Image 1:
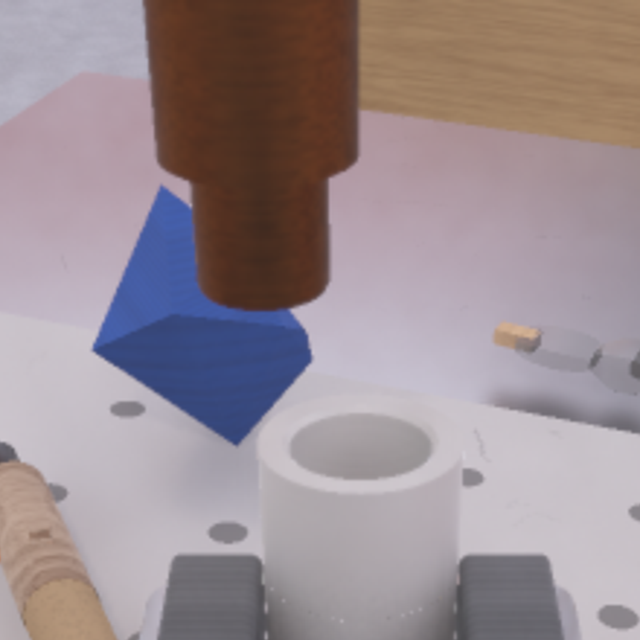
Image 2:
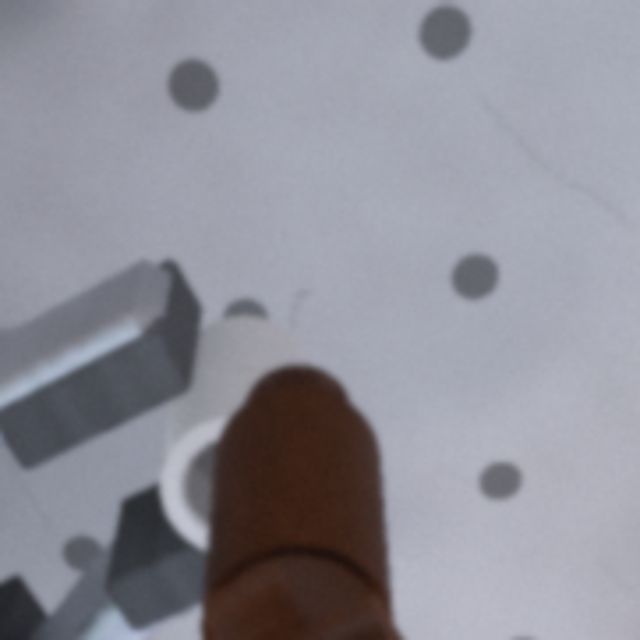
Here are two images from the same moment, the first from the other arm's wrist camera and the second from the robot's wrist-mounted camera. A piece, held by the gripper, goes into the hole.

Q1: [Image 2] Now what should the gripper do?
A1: Move the piece 5.3 mm left and 11.5 mm away from the camera. Then push it straight in.
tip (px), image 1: (263, 285)
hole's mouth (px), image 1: (360, 441)
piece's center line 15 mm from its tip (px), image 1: (254, 75)
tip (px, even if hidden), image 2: (297, 414)
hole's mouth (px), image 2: (238, 488)
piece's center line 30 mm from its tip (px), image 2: (297, 588)
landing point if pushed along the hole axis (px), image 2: (297, 378)
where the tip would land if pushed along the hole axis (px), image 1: (267, 377)
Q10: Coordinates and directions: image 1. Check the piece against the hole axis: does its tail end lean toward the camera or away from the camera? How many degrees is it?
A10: 0°
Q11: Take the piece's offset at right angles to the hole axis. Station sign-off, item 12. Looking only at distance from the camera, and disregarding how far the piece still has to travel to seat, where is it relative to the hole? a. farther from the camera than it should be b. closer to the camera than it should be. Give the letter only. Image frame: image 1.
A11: a
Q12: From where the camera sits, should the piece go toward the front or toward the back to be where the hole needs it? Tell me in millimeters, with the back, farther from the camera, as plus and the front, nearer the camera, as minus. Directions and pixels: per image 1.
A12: -10.6 mm
